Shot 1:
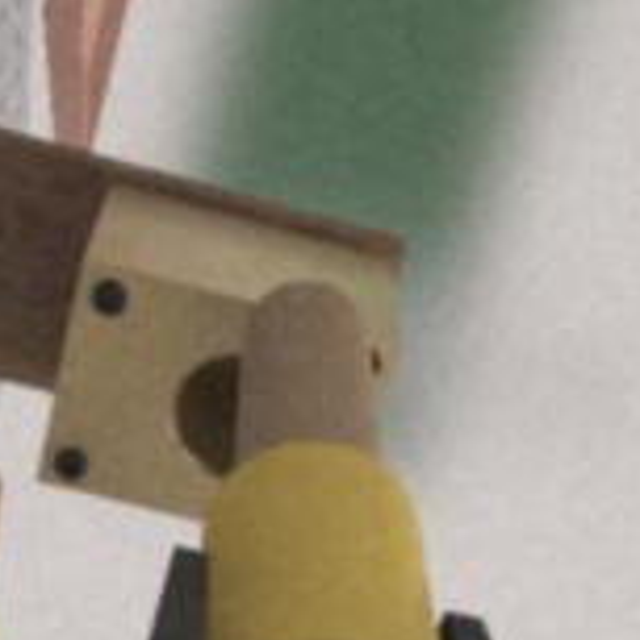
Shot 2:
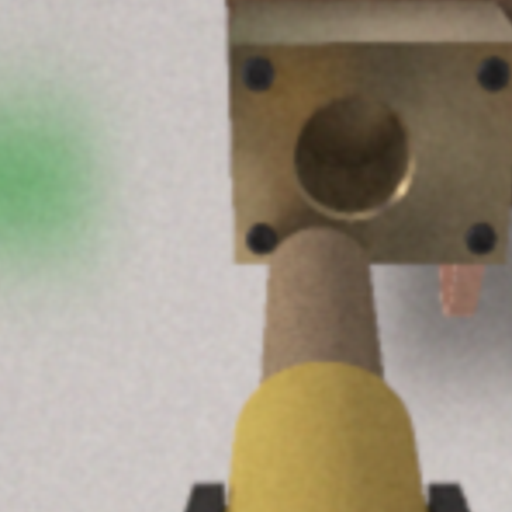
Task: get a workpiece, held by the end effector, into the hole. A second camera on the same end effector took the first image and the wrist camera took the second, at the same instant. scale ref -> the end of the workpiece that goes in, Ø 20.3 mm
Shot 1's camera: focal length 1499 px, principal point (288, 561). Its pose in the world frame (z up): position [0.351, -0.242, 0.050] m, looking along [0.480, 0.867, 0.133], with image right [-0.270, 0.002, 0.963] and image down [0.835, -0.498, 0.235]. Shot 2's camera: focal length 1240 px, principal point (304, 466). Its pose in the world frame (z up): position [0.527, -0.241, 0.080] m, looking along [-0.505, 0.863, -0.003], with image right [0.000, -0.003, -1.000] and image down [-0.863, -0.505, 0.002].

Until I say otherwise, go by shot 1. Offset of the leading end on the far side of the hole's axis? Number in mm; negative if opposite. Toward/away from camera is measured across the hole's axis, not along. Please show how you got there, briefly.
Shot 1: leading end at (305, 337), hole at (237, 418)
Shot 2: leading end at (319, 275), hole at (352, 159)
Let g be the gap along the axis, d the offset away from shot 1's camera, and s the offset to the right in shot 1
s ≈ 11.0 mm
In shot 1 it looks -14.0 mm out along the axis: 0.41 g + 0.91 d - 0.05 s = -14.0
In shot 2 it looks 20.9 mm out along the axis: 0.29 g - 0.95 d + 0.09 s = 20.9
Solving: g = 8.2 mm, d = -18.5 mm
Answer: -18.5

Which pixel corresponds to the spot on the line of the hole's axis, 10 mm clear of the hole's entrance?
(235, 443)

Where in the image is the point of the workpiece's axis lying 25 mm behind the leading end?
(307, 400)

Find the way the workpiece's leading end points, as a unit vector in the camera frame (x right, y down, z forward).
[0.00, -0.50, 0.87]

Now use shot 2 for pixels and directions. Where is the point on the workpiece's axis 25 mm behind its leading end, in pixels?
(320, 327)

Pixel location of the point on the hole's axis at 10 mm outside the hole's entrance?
(354, 174)

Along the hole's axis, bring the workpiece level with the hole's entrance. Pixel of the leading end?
(318, 260)

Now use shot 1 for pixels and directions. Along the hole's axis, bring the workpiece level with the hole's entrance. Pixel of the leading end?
(305, 320)

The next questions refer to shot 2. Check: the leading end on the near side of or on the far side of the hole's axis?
Far side

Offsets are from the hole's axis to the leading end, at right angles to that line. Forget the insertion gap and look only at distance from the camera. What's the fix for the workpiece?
Move it toward the camera.
